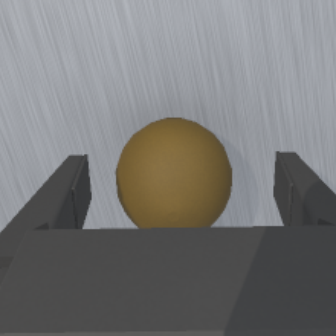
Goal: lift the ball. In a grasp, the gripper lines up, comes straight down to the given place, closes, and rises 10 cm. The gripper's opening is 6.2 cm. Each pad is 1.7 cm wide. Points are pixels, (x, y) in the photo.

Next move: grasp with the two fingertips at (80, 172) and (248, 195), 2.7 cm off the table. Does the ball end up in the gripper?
Yes
